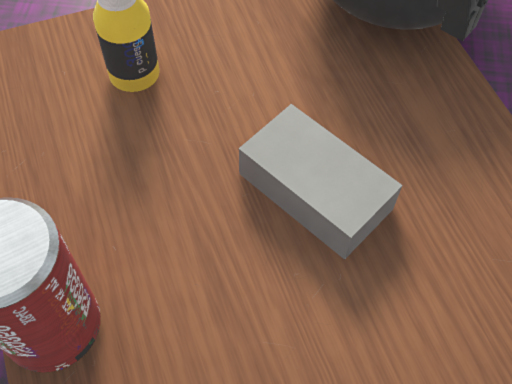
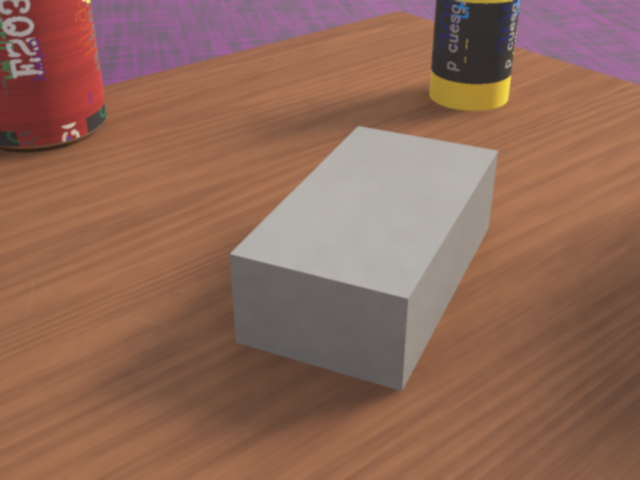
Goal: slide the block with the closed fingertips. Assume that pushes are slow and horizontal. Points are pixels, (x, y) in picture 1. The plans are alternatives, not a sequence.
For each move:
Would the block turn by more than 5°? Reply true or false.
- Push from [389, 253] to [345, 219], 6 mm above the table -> false
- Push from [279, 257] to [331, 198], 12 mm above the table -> true
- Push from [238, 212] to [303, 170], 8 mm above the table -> true
